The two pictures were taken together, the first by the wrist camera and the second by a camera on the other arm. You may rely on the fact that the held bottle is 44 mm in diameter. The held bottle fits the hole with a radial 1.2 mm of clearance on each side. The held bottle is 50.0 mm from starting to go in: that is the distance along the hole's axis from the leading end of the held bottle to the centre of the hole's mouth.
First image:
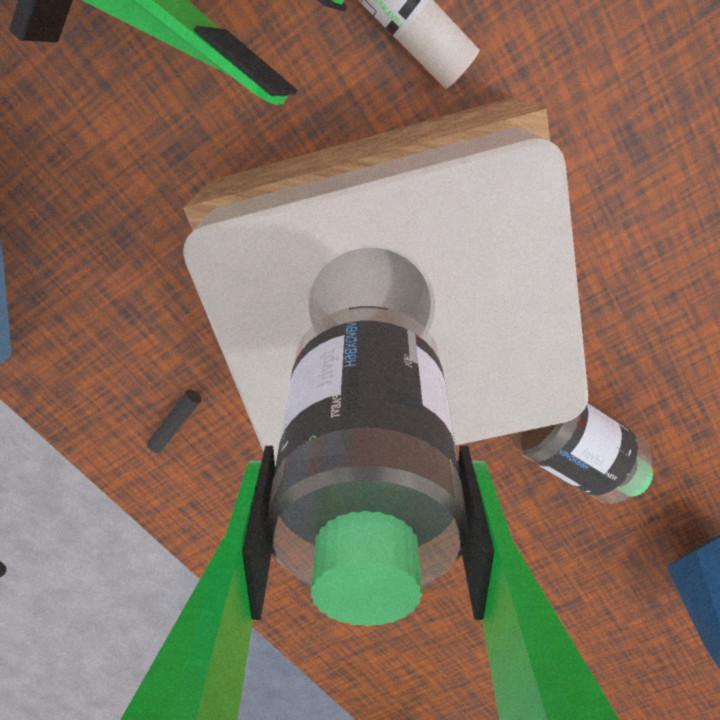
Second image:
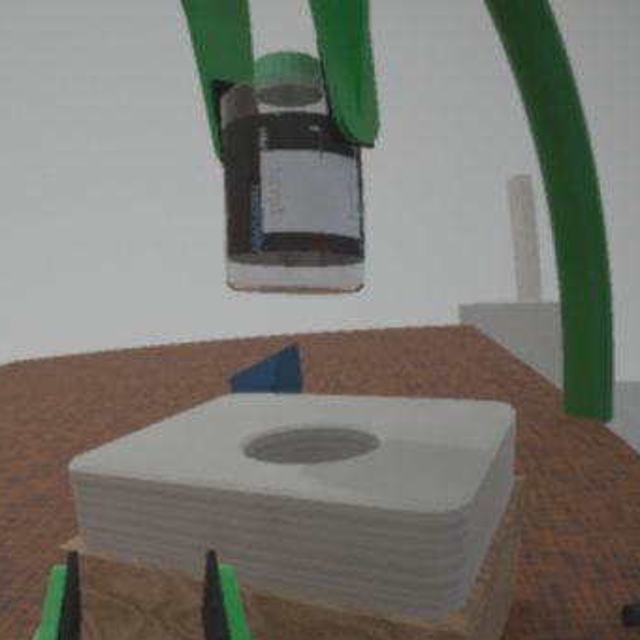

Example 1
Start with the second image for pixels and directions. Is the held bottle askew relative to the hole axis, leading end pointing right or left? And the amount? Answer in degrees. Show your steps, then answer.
Leading end at (295, 290)
50 mm back along its center line: (291, 138)
If it were straight, that would be at (274, 135)
The difference has a component of 16.4 px right
At about 3.15 px/mm, that's 16.4 / 3.15 = 5.2 mm
Its back end leans asin(5.2 / 50) = 6° that way, so its leading end points left
So: Left, 6°

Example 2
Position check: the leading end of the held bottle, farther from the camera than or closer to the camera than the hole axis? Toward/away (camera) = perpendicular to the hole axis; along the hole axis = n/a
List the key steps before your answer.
The second image: leading end at (295, 290), hole at (311, 441)
The first image: leading end at (367, 365), hole at (369, 308)
Let g be the gap along the axis, d the offset away from the second image's camera, and s the offset to the right in the second image
s ≈ -0.7 mm
In the second image it looks 47.4 mm out along the axis: 0.96 g + 0.27 d = 47.4
In the first image it looks -1.3 mm across the axis (right is positive): 0.62 d - 0.79 s = -1.3
Solving: g = 50.2 mm, d = -3.0 mm
So: Closer

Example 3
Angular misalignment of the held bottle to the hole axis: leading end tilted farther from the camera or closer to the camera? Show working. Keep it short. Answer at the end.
If it were straight, the held bottle would be seen about 88° from end-on
It's seen about 94° from end-on
Its back end leans 94 - 88 = 6° farther from the camera, so its leading end points closer to the camera
So: Closer
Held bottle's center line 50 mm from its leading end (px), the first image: (366, 492)
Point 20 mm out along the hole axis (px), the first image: (370, 331)
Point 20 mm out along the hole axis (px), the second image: (306, 382)
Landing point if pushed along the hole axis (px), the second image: (309, 443)
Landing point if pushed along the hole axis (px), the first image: (366, 302)
